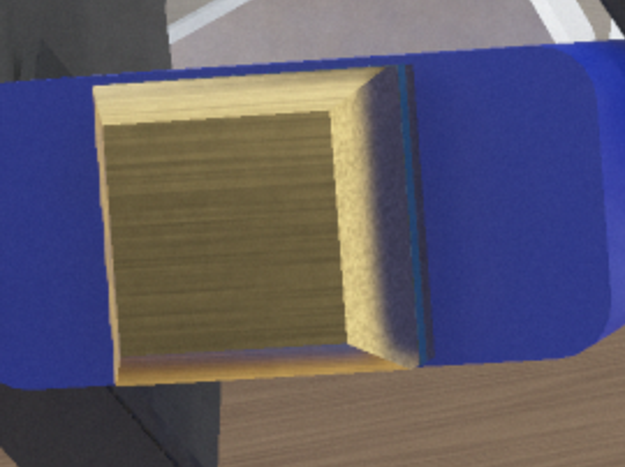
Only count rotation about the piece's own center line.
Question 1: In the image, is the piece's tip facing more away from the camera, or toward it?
toward
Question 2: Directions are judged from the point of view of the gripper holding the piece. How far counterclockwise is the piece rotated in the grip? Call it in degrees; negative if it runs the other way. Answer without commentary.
25
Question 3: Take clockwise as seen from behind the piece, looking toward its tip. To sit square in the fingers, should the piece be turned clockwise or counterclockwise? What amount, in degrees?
clockwise, 25°
